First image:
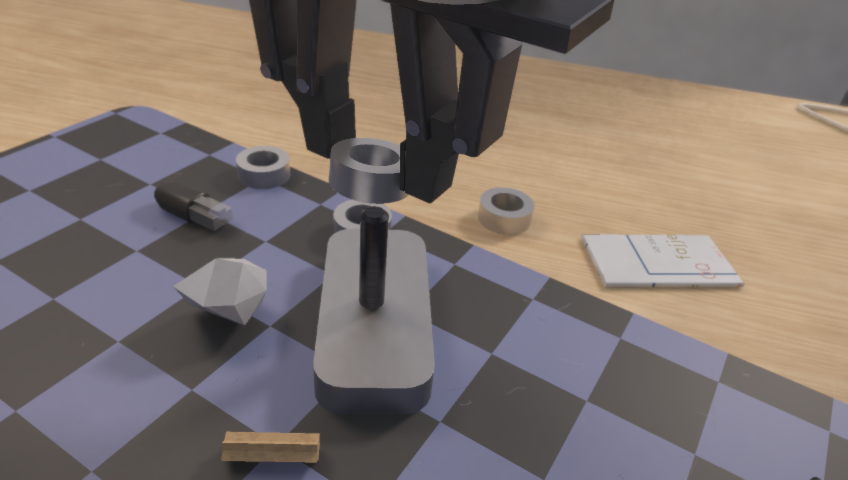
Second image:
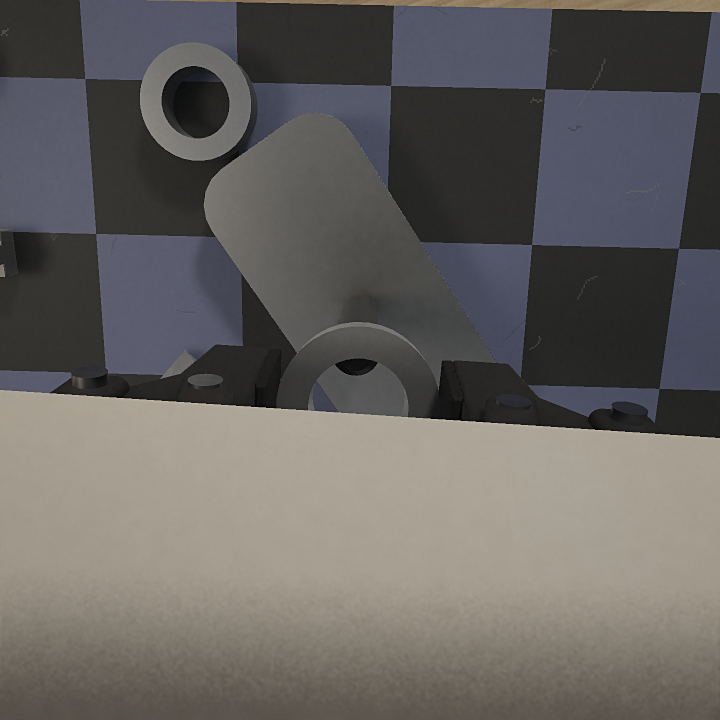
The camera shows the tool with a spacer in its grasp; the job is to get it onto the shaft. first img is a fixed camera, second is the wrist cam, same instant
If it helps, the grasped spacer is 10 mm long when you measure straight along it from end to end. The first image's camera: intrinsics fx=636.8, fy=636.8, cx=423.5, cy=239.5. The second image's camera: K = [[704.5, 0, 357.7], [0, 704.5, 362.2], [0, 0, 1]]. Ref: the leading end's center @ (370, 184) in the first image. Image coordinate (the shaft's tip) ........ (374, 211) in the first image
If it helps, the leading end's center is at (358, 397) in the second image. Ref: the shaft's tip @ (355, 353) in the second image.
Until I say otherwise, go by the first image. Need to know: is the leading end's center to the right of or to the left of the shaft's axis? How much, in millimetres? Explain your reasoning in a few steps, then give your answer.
Leading end at (370, 184), shaft at (374, 211)
Gap along the axis ≈ 13.5 mm
Pushed straight on, it lands at (369, 218)
Its miss has a component of 5.3 px to the left
Scale that way ≈ 3.0 px/mm
Offset = 5.3 / 3.0 = 1.8 mm
=> 1.8 mm left
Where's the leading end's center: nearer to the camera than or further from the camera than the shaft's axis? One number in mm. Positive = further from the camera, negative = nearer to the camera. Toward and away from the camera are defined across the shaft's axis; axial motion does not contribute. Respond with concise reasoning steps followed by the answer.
The first image: leading end at (370, 184), shaft at (374, 211)
The second image: leading end at (358, 397), shaft at (355, 353)
Let g be the gap along the axis, d the offset away from the first image's camera, and s the offset to the right in the first image
s ≈ -1.8 mm
In the first image it looks 8.7 mm out along the axis: 0.82 g + 0.57 d = 8.7
In the second image it looks 7.6 mm out along the axis: 0.24 g - 0.76 d - 0.61 s = 7.6
Solving: g = 13.6 mm, d = -4.3 mm
=> -4.3
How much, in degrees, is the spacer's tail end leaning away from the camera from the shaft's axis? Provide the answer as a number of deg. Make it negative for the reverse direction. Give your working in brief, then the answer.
Leading end at (370, 184)
10 mm back along its center line: (373, 155)
If it were straight, that would be at (371, 156)
The difference has a component of 1.6 px further from the camera
At about 1.6 px/mm, that's 1.6 / 1.6 = 1.0 mm
Its tail end leans asin(1.0 / 10) = 6° that way, so its leading end points nearer to the camera
=> 6
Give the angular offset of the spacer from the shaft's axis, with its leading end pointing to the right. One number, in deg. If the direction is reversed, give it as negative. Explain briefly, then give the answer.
Leading end at (370, 184)
10 mm back along its center line: (373, 155)
If it were straight, that would be at (371, 156)
The difference has a component of 2.6 px to the right
At about 3.24 px/mm, that's 2.6 / 3.24 = 0.8 mm
Its tail end leans asin(0.8 / 10) = 5° that way, so its leading end points to the left
=> -5
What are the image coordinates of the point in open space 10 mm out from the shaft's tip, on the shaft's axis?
(375, 186)
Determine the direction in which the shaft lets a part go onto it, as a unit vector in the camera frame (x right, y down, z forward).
[-0.08, 0.80, 0.60]
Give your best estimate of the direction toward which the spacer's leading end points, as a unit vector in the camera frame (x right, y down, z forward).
[-0.15, 0.85, 0.50]
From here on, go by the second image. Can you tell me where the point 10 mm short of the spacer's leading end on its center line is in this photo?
(358, 408)
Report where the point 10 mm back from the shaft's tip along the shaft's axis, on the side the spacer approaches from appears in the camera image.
(354, 367)
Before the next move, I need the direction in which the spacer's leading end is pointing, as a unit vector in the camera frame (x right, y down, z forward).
[0.01, -0.13, 0.99]
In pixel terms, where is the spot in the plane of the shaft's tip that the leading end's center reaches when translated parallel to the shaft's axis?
(360, 376)
